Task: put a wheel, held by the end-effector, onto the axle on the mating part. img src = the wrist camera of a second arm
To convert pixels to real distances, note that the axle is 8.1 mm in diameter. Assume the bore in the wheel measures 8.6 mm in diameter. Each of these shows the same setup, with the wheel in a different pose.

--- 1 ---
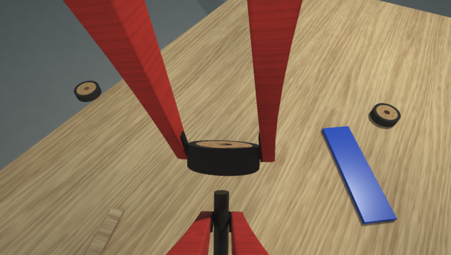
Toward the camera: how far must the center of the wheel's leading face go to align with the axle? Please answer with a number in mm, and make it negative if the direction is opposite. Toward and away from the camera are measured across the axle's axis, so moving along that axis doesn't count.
+5.4
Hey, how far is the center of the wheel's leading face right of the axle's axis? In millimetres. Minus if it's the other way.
+0.8
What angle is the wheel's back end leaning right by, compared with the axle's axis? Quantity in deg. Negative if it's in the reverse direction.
+2
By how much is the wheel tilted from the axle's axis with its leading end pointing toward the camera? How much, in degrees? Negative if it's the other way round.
-1
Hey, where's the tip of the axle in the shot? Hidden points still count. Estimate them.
[221, 192]
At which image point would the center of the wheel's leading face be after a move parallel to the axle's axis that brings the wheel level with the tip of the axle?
[223, 189]
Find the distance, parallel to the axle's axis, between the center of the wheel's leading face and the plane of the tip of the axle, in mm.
12.1 mm

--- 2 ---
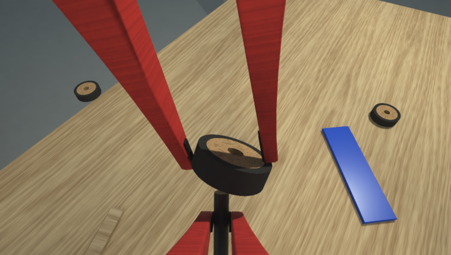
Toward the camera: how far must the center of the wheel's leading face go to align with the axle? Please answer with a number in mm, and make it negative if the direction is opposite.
-2.4
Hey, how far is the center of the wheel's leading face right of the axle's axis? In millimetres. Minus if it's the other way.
+3.0
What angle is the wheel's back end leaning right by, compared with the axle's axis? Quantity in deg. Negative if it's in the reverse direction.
+18
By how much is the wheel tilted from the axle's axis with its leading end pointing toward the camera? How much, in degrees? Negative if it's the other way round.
-16
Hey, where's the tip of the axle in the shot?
[221, 192]
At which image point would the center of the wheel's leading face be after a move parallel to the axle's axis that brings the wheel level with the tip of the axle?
[227, 193]
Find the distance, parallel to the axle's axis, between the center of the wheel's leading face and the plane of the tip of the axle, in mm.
10.5 mm

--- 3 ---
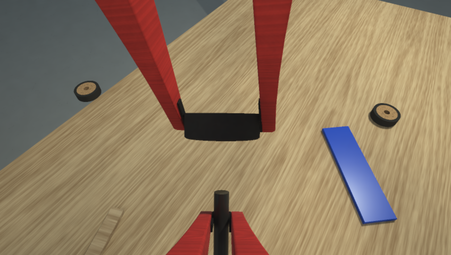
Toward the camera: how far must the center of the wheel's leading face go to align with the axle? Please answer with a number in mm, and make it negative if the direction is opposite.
0.0
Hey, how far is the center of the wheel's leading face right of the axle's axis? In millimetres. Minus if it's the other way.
0.0
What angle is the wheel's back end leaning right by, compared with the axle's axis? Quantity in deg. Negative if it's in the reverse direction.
0
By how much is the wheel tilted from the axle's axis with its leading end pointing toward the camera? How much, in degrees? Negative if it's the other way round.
0
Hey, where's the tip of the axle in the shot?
[221, 192]
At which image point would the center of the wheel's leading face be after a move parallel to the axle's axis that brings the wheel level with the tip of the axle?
[221, 192]
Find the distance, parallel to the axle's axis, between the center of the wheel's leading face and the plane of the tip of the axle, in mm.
28.8 mm

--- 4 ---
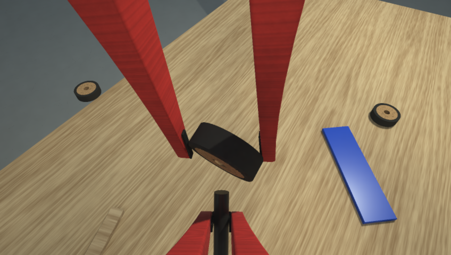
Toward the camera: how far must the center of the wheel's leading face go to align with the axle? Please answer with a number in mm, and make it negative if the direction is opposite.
+0.3
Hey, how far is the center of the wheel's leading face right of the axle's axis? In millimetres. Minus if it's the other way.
-1.4
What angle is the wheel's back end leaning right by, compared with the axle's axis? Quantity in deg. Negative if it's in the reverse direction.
+30
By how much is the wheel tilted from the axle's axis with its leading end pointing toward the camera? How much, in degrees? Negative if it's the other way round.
+18
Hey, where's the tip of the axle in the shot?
[221, 192]
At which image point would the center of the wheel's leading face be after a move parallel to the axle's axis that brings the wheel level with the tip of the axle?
[218, 191]
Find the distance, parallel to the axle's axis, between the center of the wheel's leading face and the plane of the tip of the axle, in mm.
15.3 mm

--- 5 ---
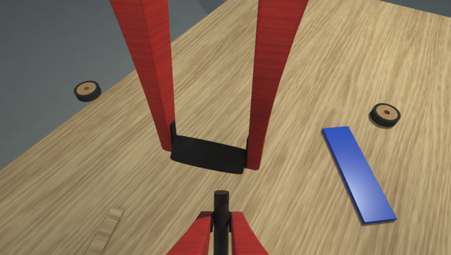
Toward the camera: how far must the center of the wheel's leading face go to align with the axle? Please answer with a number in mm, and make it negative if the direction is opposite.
+1.4
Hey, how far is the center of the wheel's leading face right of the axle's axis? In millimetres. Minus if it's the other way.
-8.1
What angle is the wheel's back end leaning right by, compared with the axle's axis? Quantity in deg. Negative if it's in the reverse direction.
+12
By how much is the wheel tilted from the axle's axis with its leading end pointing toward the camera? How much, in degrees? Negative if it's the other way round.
+8
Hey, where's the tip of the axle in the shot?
[221, 192]
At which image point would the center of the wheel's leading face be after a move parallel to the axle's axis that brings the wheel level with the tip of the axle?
[206, 191]
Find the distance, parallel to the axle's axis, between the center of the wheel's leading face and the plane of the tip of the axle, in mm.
13.4 mm

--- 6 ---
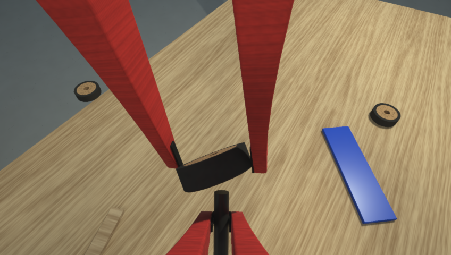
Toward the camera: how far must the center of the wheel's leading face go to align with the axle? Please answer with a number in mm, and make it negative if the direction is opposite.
+2.7
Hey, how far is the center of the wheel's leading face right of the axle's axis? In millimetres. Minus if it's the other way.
-1.4
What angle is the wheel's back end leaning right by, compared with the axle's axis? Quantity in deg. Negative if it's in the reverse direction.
-21
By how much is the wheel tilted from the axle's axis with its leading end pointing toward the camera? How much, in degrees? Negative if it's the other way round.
+4
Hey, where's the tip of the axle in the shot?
[221, 192]
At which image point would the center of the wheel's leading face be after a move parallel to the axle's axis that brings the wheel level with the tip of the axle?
[218, 190]
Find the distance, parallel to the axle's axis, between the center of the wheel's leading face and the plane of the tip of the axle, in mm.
7.1 mm
